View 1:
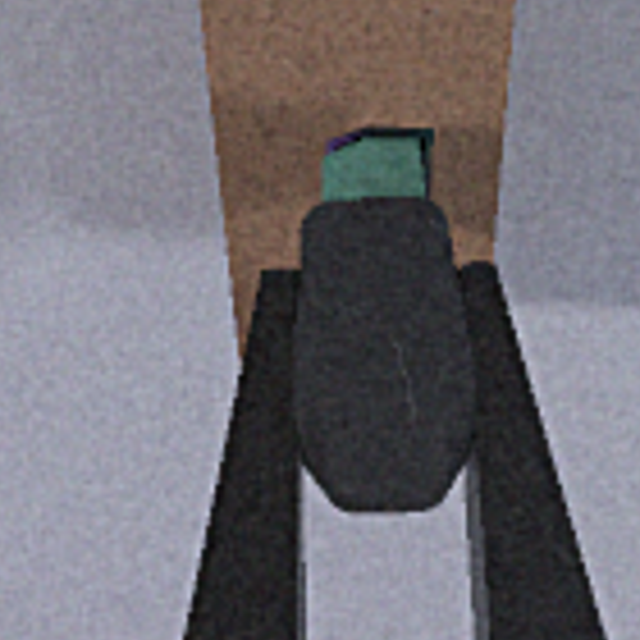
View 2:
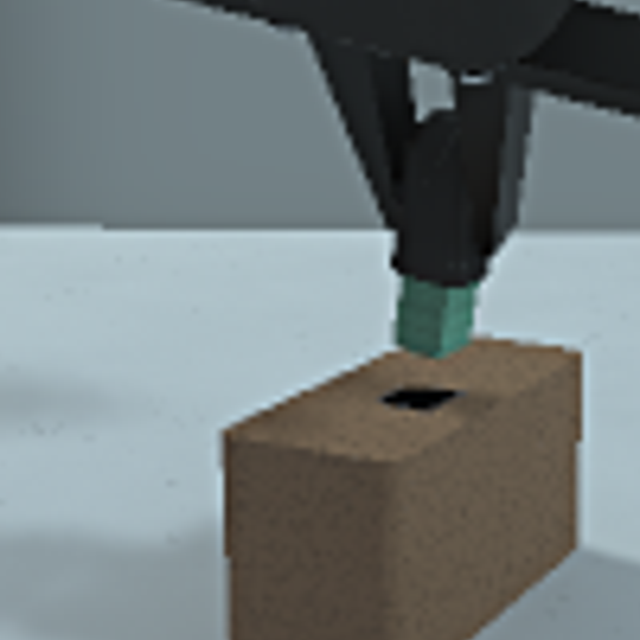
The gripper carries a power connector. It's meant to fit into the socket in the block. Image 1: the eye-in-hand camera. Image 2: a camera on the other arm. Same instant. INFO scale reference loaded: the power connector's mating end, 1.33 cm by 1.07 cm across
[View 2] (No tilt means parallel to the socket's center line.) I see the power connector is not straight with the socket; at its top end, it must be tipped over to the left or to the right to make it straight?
It must be tipped to the left.

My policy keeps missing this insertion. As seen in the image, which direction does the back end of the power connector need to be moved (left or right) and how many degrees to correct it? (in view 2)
Left, 8 degrees

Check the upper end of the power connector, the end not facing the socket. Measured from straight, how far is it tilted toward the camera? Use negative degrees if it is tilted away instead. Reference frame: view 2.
4°

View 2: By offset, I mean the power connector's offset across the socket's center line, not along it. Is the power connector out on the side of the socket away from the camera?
Yes

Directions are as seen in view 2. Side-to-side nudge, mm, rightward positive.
-2.1 mm
